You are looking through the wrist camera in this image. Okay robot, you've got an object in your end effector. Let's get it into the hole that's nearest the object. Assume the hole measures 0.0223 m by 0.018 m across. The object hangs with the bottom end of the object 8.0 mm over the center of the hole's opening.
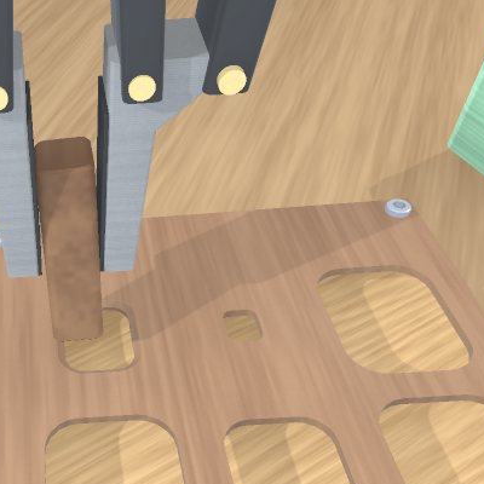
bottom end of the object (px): [76, 321]
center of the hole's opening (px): [97, 334]
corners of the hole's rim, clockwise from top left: [61, 307], [126, 303], [137, 364], [66, 369]
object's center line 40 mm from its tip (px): [64, 175]
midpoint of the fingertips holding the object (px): [69, 253]
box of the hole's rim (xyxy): [61, 303, 137, 369]
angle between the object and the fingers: 13°
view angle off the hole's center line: 42°
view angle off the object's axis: 52°
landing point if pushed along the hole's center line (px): [77, 342]
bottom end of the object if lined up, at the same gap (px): [97, 313]
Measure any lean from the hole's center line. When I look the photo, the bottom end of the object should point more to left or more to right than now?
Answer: left
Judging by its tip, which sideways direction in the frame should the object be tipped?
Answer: Left
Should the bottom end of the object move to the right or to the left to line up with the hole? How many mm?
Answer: right, 5.3 mm
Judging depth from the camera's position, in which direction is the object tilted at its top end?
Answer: Away from the camera's position
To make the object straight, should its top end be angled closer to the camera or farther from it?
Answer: It should be angled closer to the camera.
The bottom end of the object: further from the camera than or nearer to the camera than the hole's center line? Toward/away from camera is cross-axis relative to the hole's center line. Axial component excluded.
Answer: nearer
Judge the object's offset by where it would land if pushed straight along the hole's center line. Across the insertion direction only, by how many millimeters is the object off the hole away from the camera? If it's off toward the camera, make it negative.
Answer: -2.4 mm
